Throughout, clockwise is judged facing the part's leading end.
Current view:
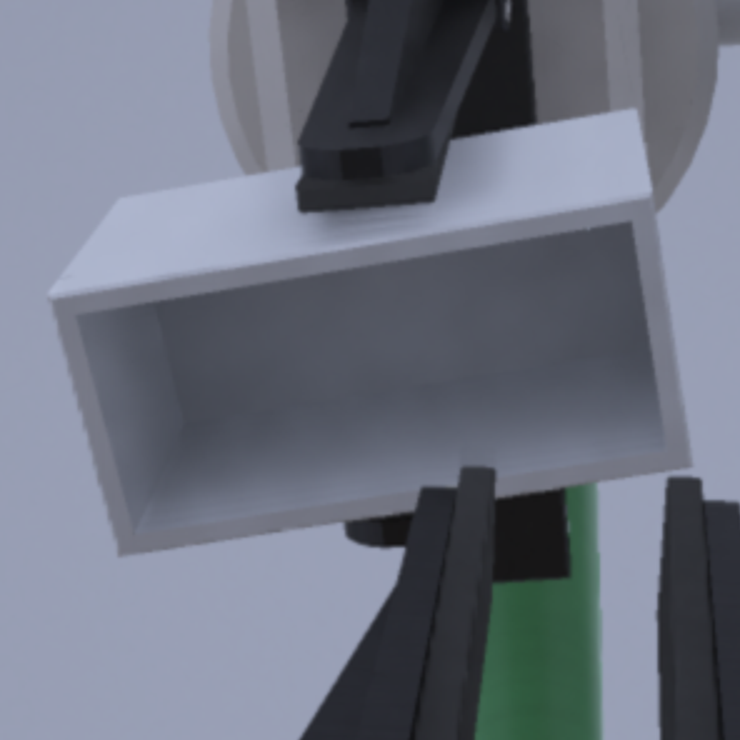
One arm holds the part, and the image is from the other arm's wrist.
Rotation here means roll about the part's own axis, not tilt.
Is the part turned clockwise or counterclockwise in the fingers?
counterclockwise
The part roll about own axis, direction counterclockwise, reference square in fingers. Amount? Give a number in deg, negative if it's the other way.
+5
